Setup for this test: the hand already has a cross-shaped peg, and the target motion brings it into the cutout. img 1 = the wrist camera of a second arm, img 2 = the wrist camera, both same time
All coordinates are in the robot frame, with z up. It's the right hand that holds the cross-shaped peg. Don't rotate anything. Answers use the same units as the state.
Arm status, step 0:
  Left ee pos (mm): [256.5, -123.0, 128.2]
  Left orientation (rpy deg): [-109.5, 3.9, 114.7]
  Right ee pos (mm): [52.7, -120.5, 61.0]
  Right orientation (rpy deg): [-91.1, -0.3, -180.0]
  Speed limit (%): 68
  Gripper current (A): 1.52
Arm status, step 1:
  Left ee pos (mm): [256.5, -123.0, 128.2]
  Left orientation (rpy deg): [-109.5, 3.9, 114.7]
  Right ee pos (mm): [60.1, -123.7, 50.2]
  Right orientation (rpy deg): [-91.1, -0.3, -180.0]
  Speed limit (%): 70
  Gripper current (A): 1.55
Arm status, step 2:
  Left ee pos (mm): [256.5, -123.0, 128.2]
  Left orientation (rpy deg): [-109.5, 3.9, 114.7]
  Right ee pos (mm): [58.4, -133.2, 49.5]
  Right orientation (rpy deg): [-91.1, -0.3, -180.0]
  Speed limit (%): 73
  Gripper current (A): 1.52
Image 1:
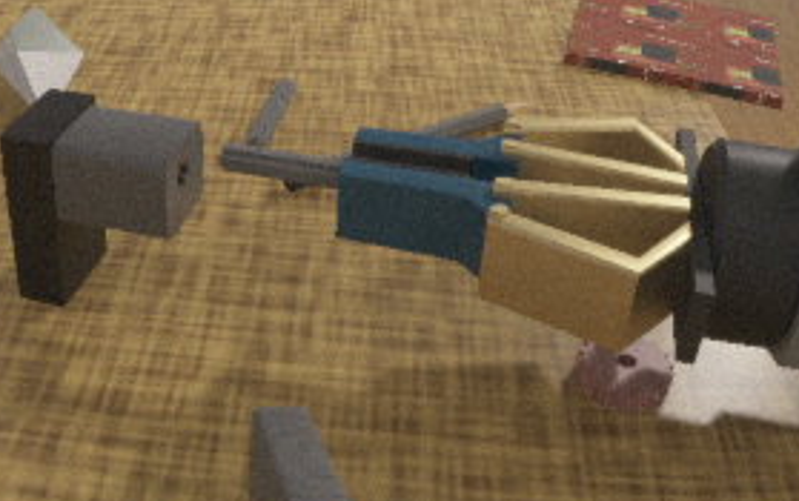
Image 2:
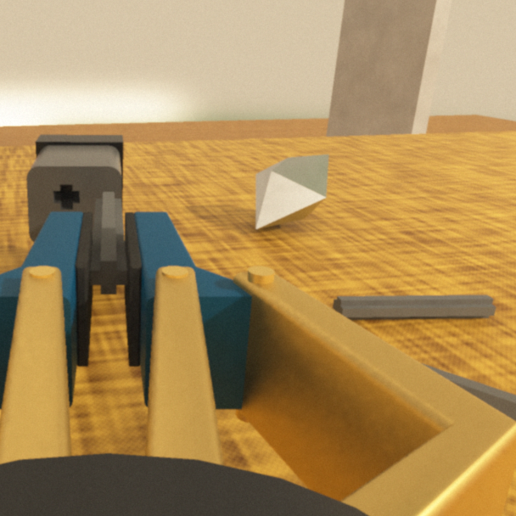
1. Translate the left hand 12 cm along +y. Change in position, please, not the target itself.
[0.0, 120.0, 0.0]
